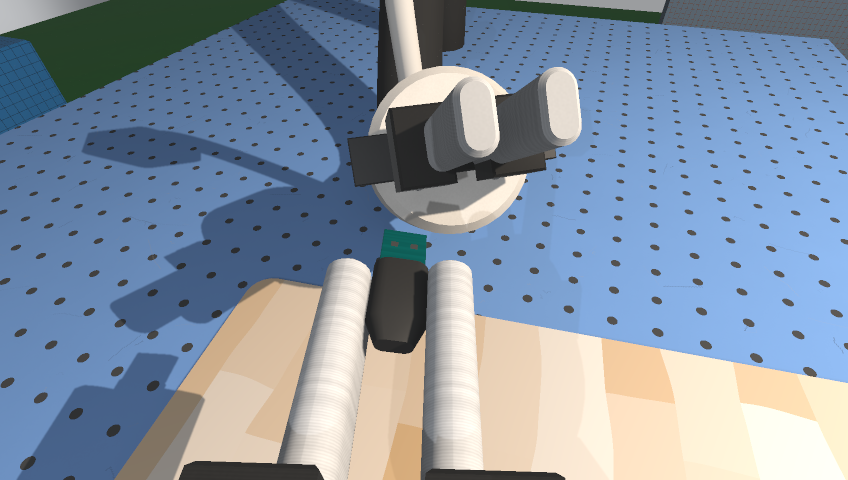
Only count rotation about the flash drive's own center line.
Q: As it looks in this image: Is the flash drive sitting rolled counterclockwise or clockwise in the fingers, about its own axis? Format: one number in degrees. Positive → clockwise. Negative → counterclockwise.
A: +10
